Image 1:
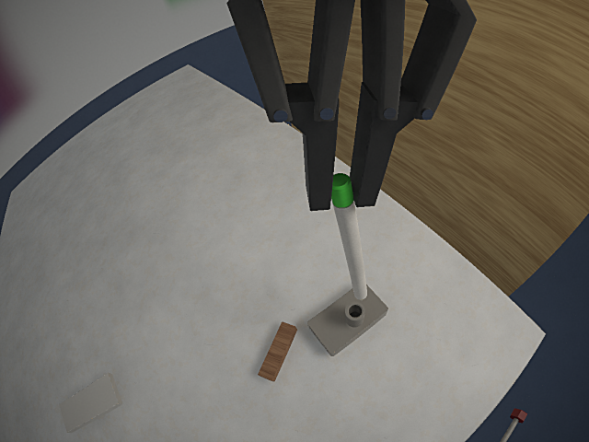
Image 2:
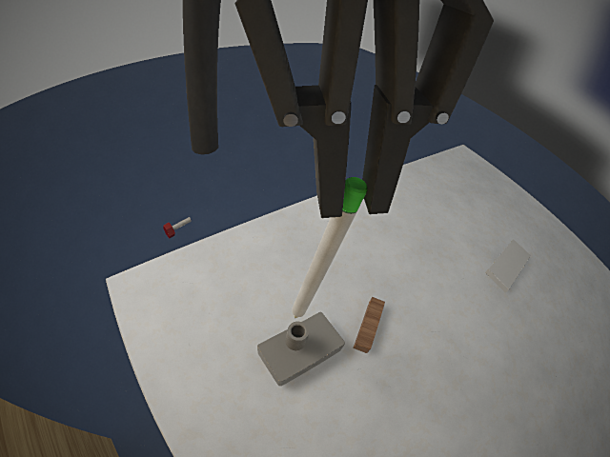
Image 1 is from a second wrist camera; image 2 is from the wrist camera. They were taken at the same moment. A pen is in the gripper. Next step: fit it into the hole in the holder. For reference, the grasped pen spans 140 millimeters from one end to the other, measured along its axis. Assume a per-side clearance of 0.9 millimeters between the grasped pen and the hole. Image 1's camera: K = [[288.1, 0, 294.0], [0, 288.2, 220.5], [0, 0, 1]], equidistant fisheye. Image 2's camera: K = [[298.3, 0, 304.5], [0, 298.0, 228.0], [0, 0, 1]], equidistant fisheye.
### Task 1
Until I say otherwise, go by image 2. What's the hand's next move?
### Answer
Swing the pen's top 5.9° left, pivoting on its leading end. Move the pen 5.0 mm right and 1.7 mm farther from the camera. Then guide it straight in.
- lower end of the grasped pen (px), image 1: (361, 299)
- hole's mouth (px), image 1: (355, 310)
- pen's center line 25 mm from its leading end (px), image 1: (359, 287)
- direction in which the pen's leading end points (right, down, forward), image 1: [0.26, 0.61, 0.75]
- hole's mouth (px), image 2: (298, 330)
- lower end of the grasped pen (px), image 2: (295, 317)
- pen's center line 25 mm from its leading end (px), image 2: (301, 304)
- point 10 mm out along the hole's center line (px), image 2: (299, 326)
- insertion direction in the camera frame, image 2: [-0.13, 0.69, 0.71]
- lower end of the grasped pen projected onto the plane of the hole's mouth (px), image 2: (292, 331)
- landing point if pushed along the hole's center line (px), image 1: (360, 309)
